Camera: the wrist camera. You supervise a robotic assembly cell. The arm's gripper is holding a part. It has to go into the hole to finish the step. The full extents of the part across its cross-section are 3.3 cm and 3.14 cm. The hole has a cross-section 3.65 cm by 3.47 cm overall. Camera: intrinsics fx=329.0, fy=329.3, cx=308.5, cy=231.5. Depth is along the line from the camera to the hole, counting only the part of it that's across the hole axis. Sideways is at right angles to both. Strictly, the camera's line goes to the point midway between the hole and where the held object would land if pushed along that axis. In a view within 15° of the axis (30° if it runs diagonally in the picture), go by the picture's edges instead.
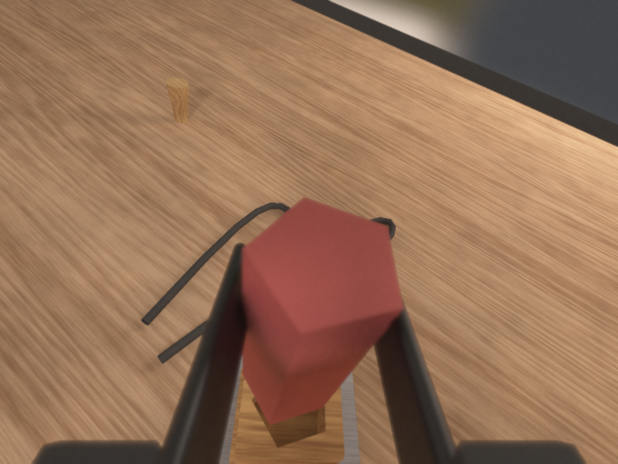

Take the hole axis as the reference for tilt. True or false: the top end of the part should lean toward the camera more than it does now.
False
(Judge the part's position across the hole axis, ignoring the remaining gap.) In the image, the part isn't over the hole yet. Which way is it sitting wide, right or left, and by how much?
Left, 6.7 mm
